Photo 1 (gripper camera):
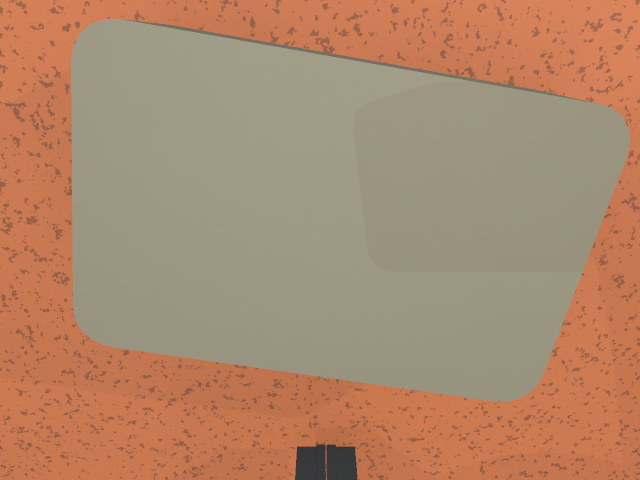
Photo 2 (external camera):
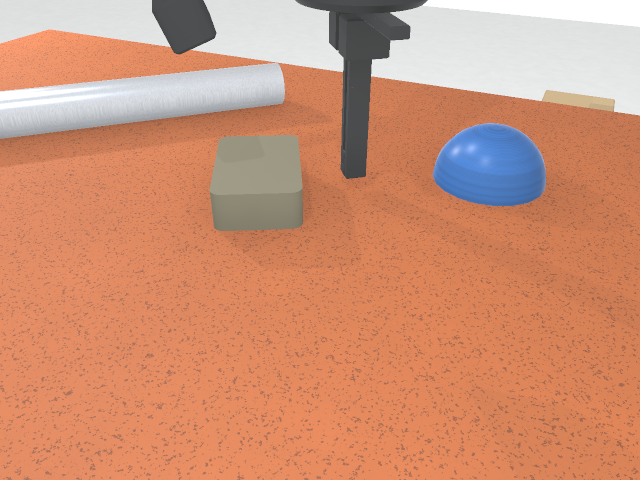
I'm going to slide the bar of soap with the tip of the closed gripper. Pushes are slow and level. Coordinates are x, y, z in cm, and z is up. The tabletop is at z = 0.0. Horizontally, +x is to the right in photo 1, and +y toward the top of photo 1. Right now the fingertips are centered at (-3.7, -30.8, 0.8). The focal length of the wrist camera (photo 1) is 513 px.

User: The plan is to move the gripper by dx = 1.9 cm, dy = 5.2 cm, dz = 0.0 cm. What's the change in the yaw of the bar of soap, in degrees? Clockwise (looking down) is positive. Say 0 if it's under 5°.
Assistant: -30

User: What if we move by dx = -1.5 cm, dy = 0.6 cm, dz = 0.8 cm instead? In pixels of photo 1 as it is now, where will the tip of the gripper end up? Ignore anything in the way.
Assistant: (252, 474)
